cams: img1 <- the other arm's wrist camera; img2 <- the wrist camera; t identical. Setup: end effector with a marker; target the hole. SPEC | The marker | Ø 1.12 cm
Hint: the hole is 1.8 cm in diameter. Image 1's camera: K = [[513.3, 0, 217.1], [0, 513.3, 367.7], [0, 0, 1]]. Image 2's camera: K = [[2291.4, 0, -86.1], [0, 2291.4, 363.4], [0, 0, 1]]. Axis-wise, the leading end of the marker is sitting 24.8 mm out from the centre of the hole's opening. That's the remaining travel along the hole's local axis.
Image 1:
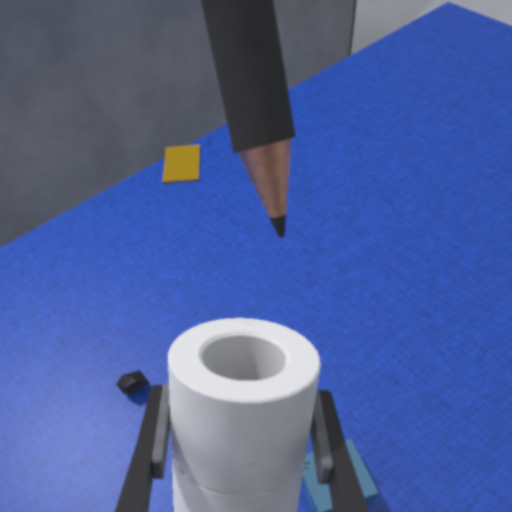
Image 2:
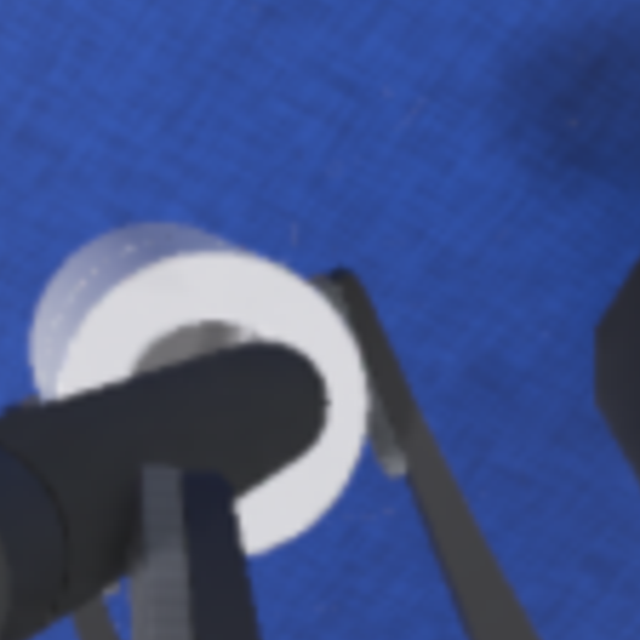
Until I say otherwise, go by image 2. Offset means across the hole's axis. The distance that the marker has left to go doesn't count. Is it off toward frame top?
Yes
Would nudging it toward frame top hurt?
Yes
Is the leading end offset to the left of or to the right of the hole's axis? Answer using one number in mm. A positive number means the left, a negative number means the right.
-4.4
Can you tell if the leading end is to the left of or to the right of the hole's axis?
right
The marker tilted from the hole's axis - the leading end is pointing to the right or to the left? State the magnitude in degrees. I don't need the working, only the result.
right, 18°
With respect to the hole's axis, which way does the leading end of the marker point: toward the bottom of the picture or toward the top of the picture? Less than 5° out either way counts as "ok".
ok
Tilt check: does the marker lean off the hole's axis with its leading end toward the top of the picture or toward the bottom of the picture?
down
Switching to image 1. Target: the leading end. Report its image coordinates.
(281, 237)
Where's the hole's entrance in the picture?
(244, 354)
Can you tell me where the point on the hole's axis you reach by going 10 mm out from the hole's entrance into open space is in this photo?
(246, 312)
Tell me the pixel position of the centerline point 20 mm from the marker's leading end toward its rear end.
(260, 123)
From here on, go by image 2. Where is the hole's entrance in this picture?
(212, 407)
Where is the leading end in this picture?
(293, 390)
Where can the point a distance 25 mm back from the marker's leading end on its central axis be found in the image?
(247, 412)
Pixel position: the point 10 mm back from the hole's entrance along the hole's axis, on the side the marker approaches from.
(225, 420)
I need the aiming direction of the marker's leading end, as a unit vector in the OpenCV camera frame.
[0.31, -0.06, 0.95]
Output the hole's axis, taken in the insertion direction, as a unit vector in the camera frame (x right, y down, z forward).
[0.01, -0.11, 0.99]
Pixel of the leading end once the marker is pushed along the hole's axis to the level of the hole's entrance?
(255, 360)
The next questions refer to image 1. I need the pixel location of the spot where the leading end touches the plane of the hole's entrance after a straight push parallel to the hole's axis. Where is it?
(271, 347)
